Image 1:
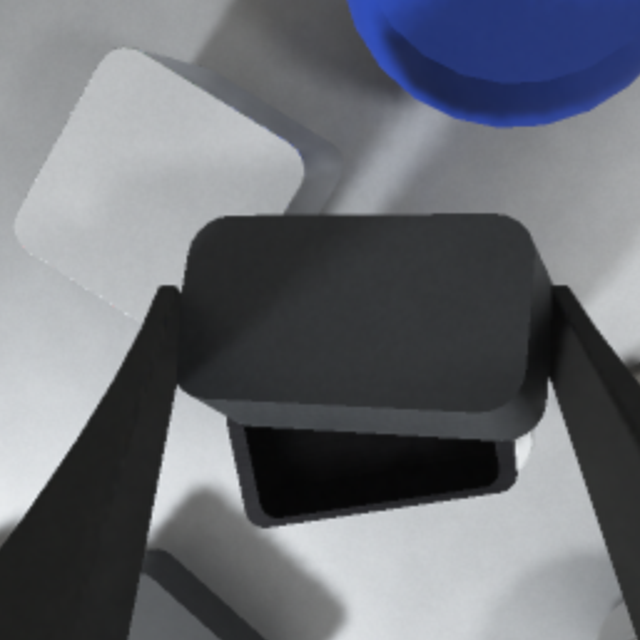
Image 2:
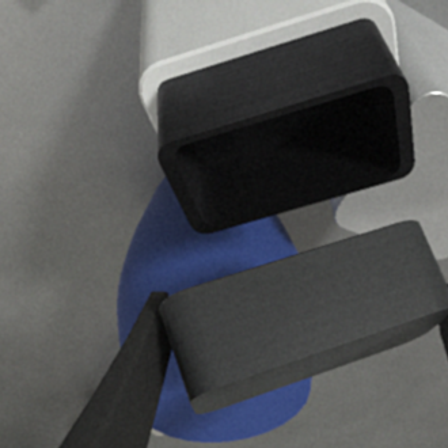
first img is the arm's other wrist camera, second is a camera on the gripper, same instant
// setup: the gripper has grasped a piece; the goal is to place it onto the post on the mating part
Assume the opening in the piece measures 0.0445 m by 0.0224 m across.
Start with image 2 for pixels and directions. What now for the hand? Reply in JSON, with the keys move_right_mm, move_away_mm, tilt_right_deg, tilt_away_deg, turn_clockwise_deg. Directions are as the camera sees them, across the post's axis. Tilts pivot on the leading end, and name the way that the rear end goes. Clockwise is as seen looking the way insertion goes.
{"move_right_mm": 5.0, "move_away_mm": -17.4, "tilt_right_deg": -8, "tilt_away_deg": -27, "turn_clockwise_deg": -13}
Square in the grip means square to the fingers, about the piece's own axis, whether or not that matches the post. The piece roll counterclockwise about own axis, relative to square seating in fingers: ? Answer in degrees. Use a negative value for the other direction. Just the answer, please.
-8
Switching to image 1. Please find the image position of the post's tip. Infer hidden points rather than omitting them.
[369, 445]
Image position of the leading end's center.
[381, 343]
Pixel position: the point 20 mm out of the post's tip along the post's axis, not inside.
[355, 481]
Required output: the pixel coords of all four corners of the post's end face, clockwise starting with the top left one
[222, 403], [496, 356], [521, 489], [249, 530]
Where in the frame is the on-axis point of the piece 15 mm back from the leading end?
[349, 312]
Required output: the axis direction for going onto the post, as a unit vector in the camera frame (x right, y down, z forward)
[0.14, -0.13, 0.98]
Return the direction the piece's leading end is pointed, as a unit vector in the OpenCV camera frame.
[0.33, 0.31, 0.89]
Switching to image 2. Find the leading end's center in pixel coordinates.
[289, 279]
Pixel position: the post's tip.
[291, 161]
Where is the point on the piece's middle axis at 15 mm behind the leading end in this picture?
[318, 354]
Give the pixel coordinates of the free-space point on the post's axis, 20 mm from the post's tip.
[311, 238]
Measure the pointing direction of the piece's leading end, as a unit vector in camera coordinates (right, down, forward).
[-0.35, -0.91, 0.21]
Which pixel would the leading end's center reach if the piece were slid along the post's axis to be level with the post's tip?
[281, 240]
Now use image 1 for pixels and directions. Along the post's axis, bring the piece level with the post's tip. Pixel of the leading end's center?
[387, 332]
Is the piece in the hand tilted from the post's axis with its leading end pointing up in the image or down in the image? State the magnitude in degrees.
down, 25 degrees
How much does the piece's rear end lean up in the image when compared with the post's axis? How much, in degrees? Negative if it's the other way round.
25
